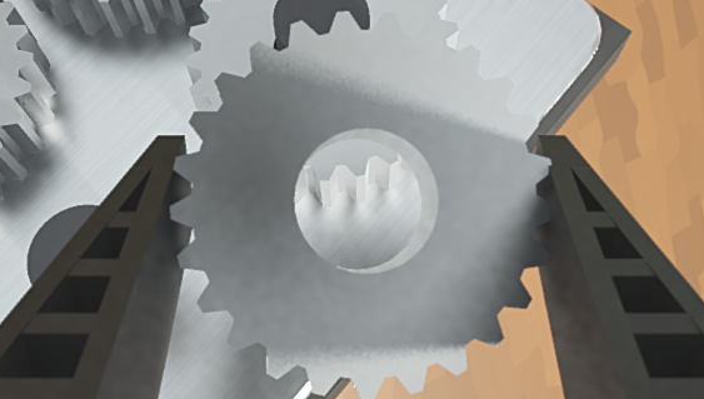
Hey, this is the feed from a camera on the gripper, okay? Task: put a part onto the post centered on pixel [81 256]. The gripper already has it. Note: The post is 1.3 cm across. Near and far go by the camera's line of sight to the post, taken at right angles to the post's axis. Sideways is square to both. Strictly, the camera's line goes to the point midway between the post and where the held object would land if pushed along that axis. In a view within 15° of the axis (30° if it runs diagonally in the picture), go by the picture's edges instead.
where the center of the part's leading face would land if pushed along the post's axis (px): [357, 224]
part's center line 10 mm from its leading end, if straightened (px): [356, 171]
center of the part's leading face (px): [357, 203]
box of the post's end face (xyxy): [26, 204, 136, 310]
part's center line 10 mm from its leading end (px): [366, 200]
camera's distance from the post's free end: 11.6 cm

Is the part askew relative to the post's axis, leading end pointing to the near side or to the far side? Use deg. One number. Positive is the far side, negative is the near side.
+17.9

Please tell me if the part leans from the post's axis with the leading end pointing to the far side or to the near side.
far side
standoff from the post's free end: 7.5 mm
